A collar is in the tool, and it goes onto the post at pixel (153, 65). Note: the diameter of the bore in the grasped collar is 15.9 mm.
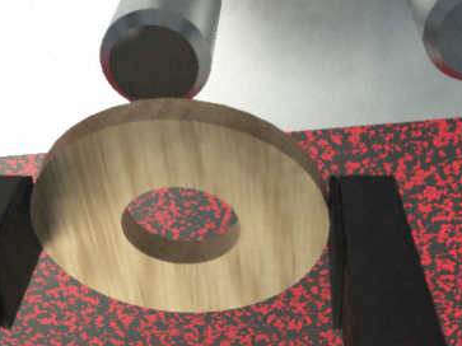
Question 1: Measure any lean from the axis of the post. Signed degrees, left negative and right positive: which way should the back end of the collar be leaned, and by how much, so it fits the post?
-2°
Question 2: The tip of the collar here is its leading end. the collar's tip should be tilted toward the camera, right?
no
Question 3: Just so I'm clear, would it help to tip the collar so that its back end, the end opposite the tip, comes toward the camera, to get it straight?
Yes
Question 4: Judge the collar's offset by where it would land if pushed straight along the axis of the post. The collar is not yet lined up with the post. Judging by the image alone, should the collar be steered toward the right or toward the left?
Toward the left
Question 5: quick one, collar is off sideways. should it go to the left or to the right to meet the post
to the left
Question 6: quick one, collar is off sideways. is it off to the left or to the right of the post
to the right
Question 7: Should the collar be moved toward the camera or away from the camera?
toward the camera
